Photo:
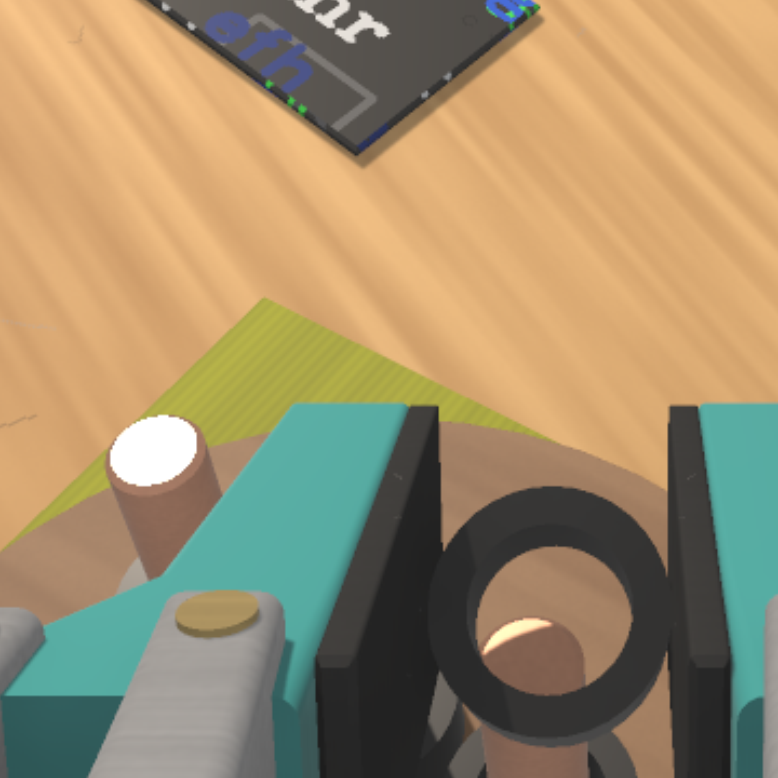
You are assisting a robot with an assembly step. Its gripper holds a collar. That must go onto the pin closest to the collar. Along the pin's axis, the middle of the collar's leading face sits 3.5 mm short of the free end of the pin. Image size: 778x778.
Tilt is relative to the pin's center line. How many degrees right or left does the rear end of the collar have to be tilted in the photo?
2.3° right.

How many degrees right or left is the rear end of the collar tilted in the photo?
2.3° left.

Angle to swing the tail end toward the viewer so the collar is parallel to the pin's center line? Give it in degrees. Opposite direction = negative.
-21.4

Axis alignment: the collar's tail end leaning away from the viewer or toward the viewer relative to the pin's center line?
Toward

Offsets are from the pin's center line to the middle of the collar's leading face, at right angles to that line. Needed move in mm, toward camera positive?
1 mm

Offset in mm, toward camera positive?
-1 mm

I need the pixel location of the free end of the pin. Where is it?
(528, 661)

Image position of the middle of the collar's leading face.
(554, 625)

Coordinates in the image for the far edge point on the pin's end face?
(526, 619)

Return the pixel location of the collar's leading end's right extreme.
(668, 613)

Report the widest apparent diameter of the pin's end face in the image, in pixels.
95 px

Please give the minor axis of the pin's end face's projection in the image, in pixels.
86 px

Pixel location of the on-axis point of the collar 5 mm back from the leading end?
(551, 615)

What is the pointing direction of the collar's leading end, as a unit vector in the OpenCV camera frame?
[0.00, 0.43, 0.90]

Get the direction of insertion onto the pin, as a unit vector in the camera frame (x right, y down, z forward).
[0.00, 0.73, 0.68]

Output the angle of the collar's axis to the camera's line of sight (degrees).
9.0°

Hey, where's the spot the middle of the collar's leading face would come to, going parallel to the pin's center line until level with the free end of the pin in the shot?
(555, 647)
